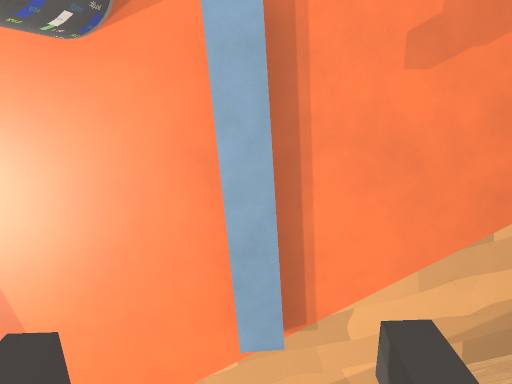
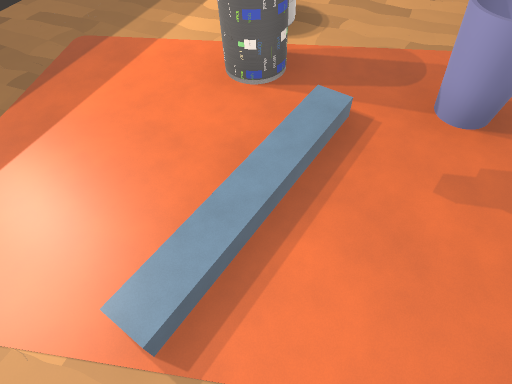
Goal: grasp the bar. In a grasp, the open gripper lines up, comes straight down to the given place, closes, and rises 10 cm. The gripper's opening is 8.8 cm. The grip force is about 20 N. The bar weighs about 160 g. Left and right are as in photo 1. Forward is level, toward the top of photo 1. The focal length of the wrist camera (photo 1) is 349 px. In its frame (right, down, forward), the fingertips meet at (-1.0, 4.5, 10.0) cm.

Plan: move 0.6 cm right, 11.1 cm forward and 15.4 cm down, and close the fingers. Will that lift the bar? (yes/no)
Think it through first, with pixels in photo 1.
Open fingertips: (172, 14) and (317, 10)
Their height above the table: 0.5 cm
Way in: clear.
The fingers overlap it by 1.5 cm from their tips.
Width at the pads: 3.4 cm
Once gripped, the pads press on it head-on.
Weight: about 160 g
Center of mass: (249, 198), 11.8 cm horizontally from the middle of where it's gripped
The pads can hold that.
Answer: yes

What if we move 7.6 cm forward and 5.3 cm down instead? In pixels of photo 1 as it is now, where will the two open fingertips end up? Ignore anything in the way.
(104, 74) and (348, 67)
